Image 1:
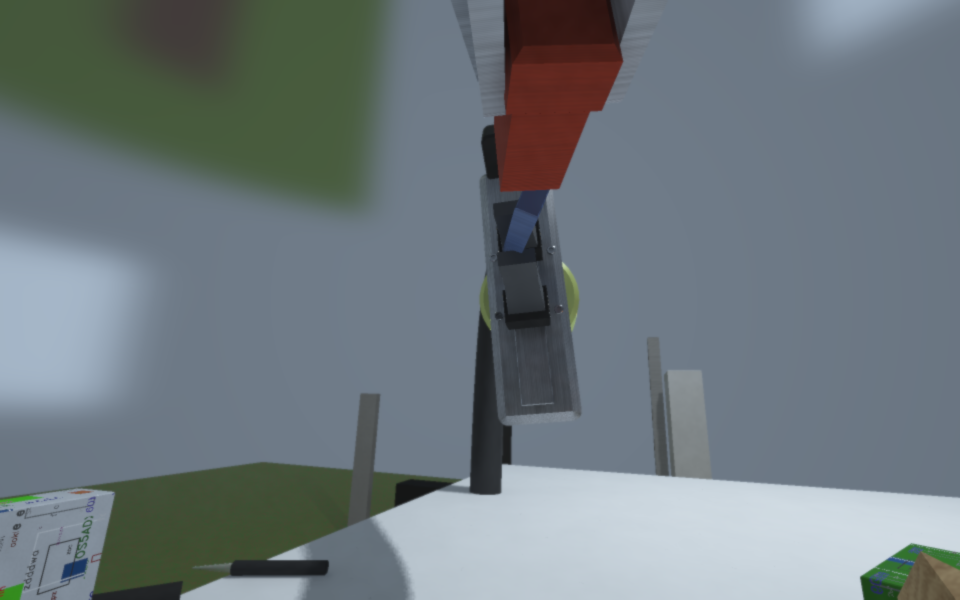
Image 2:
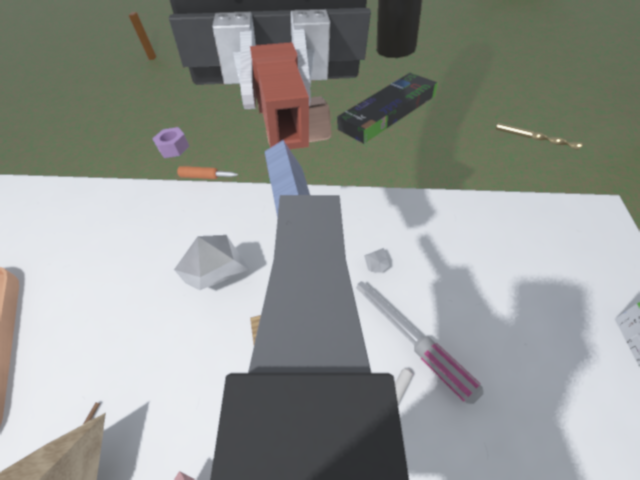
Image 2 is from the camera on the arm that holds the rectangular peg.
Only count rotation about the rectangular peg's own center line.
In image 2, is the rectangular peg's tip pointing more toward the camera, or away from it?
Away

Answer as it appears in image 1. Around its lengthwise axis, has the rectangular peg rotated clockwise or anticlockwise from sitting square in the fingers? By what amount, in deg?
27° clockwise

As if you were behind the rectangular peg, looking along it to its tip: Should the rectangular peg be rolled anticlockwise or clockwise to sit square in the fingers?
Clockwise

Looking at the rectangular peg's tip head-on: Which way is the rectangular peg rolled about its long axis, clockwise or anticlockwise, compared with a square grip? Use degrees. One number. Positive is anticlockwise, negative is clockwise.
-27

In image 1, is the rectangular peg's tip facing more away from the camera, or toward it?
Toward

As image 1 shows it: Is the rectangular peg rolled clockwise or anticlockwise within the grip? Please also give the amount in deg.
27° clockwise
